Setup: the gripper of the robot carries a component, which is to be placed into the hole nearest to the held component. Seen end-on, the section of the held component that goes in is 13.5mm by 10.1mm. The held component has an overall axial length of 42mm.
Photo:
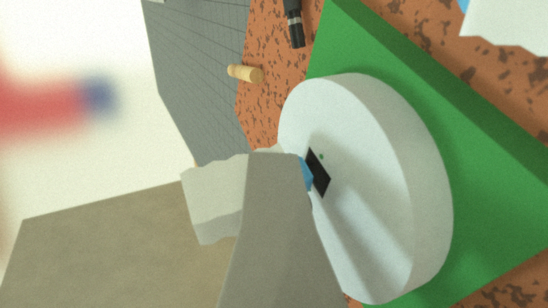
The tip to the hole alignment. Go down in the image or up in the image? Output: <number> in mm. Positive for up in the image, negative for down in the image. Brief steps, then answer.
Tip at (306, 172), hole at (315, 172)
Gap along the axis ≈ 4.2 mm
Pushed straight in, it lands at (316, 169)
Its miss has a component of 2.8 px up in the image
Scale that way ≈ 2.77 px/mm
Offset = 2.8 / 2.77 = 1.0 mm
Answer: -1.0

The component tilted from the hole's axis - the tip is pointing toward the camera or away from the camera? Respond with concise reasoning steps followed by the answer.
If it were straight, the component would be seen about 63° from end-on
It's seen about 71° from end-on
Its rear end leans 71 - 63 = 8° away from the camera, so its tip points toward the camera
Answer: toward

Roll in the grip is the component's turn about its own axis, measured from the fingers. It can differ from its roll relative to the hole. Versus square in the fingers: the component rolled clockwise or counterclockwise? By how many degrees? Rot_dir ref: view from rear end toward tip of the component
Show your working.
Across its tip, its midline runs from (301, 163) to (312, 182)
Square in the fingers, that would run from (301, 163) to (312, 182)
So it's rolled about 0°
Answer: 0°

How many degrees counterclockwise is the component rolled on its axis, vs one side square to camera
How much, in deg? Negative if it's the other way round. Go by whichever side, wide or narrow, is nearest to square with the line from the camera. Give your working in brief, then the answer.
Across its tip, its midline runs from (301, 163) to (312, 182)
Square to the camera, that would run from (302, 160) to (310, 184)
So it's rolled about 32° counterclockwise
Answer: +32

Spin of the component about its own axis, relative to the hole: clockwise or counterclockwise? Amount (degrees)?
0°

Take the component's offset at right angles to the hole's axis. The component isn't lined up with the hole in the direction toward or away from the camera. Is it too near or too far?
Too near

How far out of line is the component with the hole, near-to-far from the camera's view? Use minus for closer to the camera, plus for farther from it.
-1.4 mm

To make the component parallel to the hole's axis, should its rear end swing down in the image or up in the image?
up

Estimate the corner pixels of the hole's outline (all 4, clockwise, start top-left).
(309, 147), (330, 178), (322, 197), (303, 167)

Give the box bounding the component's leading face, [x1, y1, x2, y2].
[300, 157, 313, 187]

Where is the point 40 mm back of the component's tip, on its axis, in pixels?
(195, 207)

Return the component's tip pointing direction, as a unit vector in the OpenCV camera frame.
[0.93, -0.27, 0.24]

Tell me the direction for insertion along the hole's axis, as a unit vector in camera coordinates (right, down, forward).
[0.90, -0.22, 0.37]

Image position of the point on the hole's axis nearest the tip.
(305, 175)

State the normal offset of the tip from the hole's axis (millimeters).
1.7 mm
